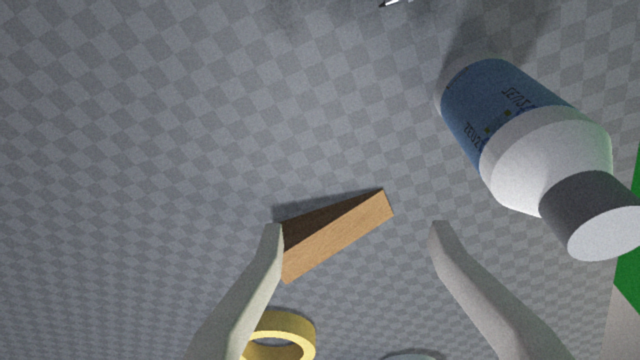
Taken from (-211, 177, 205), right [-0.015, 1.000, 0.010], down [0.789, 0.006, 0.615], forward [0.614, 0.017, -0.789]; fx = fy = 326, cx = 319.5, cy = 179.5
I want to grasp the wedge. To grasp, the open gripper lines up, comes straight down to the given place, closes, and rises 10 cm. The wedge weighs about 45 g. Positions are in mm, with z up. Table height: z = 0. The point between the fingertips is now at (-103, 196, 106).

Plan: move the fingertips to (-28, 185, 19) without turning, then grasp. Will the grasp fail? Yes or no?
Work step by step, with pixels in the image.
Open fingertips: (283, 218) and (364, 217)
Their height above the table: 19 mm
Way in: clear.
The fingers overlap it by 5 mm from their tips.
They meet a corner or a slope.
That's too steep for friction to hold.
Answer: Yes
